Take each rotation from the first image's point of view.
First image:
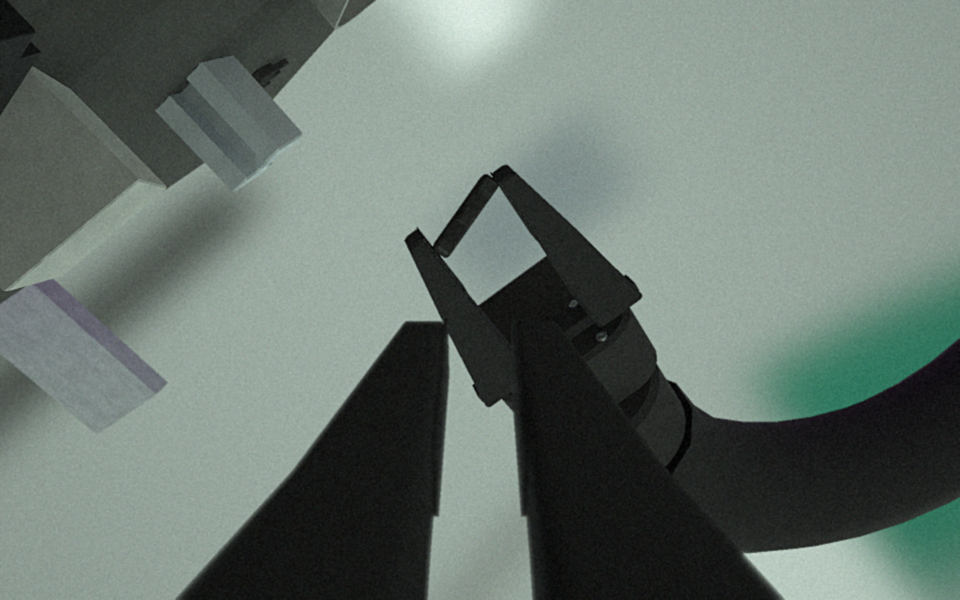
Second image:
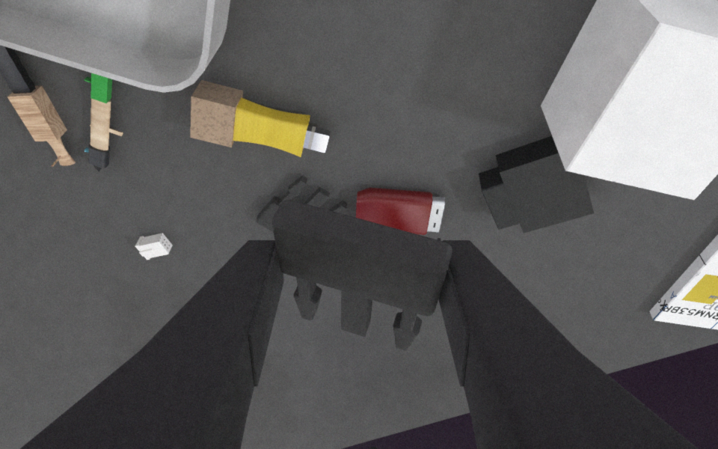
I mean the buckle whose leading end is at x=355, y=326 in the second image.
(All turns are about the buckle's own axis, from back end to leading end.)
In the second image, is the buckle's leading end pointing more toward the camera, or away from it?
away
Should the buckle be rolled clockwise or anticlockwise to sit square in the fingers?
clockwise
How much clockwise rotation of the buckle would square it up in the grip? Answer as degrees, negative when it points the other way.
18
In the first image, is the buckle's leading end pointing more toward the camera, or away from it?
toward
